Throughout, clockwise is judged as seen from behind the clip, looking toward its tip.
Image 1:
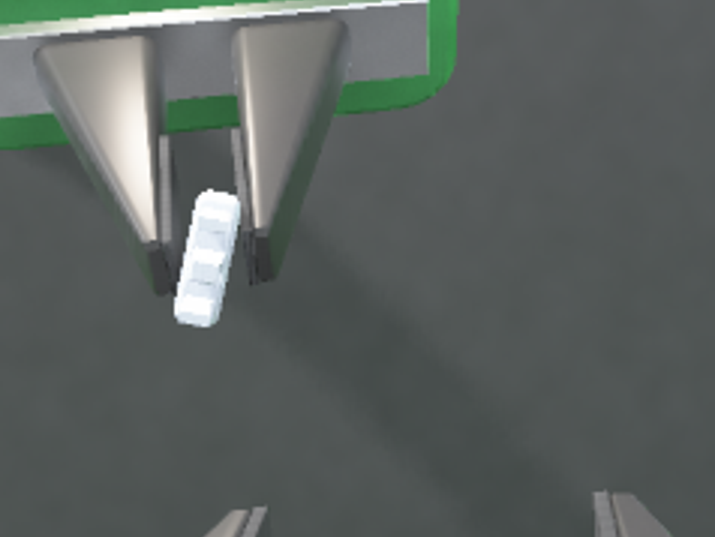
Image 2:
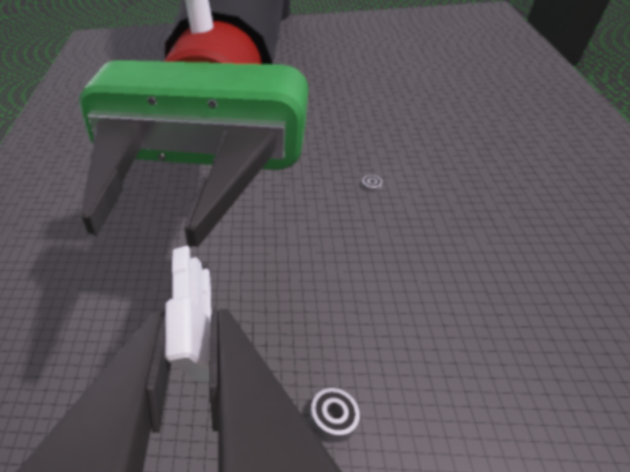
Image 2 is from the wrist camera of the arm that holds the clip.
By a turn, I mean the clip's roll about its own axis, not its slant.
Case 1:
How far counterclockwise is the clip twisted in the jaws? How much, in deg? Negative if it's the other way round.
20
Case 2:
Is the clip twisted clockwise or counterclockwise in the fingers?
Counterclockwise
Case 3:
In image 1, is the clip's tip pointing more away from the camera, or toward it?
Toward
